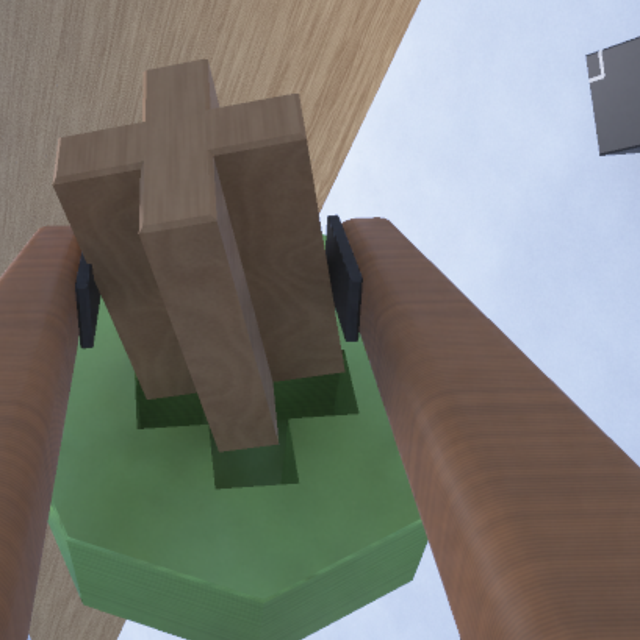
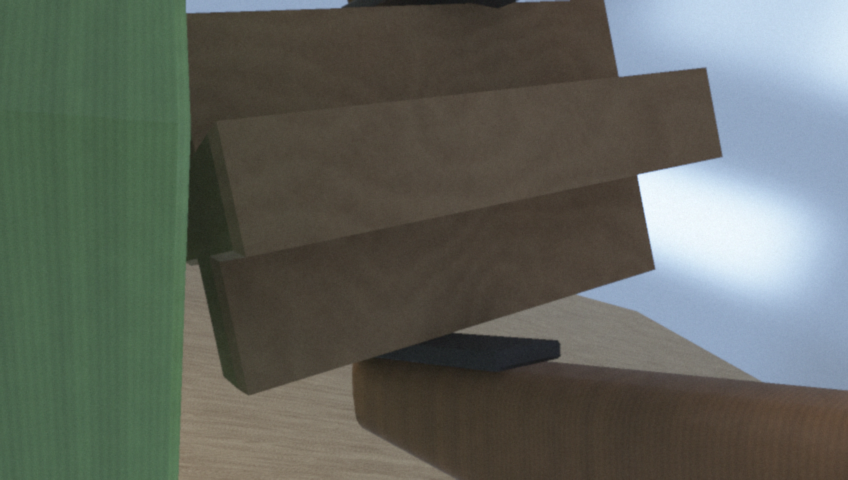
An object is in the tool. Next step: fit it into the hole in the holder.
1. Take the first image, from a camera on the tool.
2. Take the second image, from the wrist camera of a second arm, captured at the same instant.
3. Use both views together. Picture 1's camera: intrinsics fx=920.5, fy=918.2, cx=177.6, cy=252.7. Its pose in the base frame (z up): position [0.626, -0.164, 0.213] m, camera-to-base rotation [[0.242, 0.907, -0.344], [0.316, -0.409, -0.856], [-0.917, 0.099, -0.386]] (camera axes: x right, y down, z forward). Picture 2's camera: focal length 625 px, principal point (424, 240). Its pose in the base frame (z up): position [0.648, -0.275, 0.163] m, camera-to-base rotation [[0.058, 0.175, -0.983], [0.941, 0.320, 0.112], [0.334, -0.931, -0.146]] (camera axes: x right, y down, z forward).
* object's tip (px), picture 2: (193, 213)
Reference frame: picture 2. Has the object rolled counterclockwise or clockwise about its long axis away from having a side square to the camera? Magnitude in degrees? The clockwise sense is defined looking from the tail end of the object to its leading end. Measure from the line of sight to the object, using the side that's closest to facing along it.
clockwise, 4°
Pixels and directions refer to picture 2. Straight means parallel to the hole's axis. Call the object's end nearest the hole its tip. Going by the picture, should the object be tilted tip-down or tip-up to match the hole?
tip-up
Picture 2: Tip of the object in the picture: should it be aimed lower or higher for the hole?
higher
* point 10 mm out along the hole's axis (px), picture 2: (282, 213)
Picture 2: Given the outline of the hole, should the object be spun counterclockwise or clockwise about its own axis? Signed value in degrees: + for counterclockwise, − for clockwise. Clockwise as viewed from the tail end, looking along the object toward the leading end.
3
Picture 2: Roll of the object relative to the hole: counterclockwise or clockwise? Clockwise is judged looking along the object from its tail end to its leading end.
clockwise
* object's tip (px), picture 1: (243, 365)
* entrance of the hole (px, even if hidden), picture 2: (153, 211)
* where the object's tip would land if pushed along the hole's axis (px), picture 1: (242, 377)
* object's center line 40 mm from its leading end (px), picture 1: (186, 172)
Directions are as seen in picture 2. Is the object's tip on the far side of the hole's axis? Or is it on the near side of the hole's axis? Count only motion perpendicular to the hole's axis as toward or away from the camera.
far side
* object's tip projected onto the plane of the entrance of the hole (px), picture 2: (152, 212)
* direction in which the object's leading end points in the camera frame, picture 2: [-0.87, 0.20, -0.45]
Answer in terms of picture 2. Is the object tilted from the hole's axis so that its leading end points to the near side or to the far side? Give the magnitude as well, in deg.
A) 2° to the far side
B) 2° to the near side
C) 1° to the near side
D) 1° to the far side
B
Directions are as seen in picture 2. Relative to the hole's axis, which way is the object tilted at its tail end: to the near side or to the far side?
far side
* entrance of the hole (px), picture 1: (244, 388)
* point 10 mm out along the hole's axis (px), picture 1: (245, 349)
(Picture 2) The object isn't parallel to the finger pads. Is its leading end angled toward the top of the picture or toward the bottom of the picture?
down
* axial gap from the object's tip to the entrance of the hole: 3.1 mm
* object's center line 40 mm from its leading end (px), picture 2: (566, 149)
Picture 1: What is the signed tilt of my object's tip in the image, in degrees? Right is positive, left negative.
12°
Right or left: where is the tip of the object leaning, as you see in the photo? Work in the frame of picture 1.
right
